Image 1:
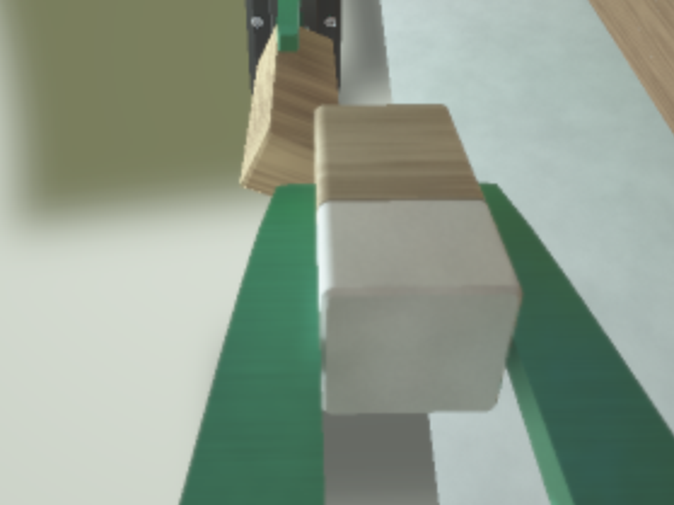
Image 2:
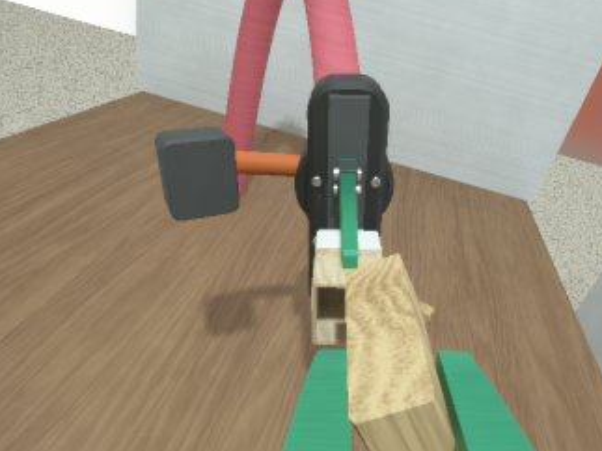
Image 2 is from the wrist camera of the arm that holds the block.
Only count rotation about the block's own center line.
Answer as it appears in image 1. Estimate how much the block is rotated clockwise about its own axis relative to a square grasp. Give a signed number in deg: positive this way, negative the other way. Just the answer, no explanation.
+24
